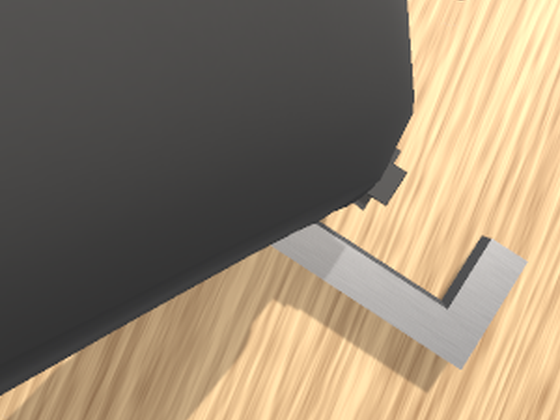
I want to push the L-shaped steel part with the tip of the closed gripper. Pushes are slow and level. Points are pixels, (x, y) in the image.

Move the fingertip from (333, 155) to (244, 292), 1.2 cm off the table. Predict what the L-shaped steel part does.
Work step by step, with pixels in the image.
In the image, it goes mostly down.
The center of mass is at (401, 282).
The push's line passes left of the center of mass.
Pushing down, left of the center of mass, turns it counterclockwise.
Answer: It slides, and turns counterclockwise by about 40° (seen from above).
